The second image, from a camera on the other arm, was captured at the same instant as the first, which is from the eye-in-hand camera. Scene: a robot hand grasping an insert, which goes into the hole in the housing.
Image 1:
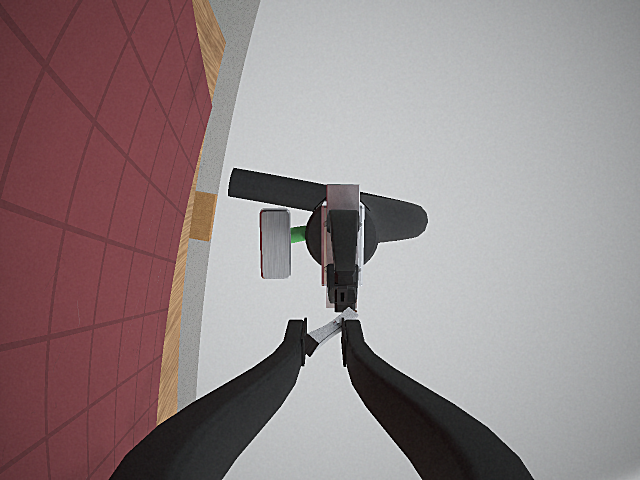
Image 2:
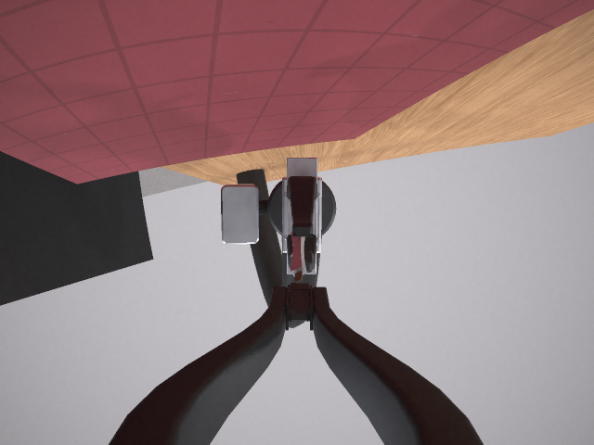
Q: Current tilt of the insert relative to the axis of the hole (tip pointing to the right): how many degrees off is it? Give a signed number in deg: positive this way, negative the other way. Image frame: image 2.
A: +1
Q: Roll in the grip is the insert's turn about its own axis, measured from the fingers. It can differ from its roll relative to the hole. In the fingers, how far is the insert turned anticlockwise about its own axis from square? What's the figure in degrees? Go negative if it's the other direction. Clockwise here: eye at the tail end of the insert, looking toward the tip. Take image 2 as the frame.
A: -31
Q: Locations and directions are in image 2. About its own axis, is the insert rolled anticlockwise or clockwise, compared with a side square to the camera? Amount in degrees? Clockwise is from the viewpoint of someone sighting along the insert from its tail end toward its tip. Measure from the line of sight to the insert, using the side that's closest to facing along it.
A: clockwise, 30°
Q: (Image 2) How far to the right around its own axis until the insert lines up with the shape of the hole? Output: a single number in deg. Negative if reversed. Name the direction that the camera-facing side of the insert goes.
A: +31
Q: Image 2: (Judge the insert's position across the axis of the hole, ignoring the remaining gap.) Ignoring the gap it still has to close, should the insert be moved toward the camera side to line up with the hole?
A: Yes
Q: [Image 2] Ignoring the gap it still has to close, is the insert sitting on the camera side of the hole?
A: No
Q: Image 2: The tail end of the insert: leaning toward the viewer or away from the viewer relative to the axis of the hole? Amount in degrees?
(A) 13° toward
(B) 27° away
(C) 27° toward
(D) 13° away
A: C
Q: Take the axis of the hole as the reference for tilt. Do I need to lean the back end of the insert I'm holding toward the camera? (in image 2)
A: No.
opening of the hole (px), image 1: (342, 297)
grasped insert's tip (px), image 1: (355, 312)
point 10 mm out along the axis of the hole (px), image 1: (342, 305)
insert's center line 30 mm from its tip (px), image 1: (313, 341)
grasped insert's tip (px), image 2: (298, 280)
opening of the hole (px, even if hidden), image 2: (299, 288)
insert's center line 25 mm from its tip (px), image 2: (298, 243)
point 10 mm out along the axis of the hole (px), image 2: (299, 279)
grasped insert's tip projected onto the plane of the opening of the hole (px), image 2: (298, 299)
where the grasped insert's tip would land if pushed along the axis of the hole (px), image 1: (353, 295)
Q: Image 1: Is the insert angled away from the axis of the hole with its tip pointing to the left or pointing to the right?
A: right
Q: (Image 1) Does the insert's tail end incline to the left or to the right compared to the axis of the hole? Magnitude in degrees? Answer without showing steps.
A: left, 27°
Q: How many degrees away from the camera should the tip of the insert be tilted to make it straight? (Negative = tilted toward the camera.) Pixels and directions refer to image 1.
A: -4°
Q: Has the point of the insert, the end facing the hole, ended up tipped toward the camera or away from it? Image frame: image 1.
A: Away from it
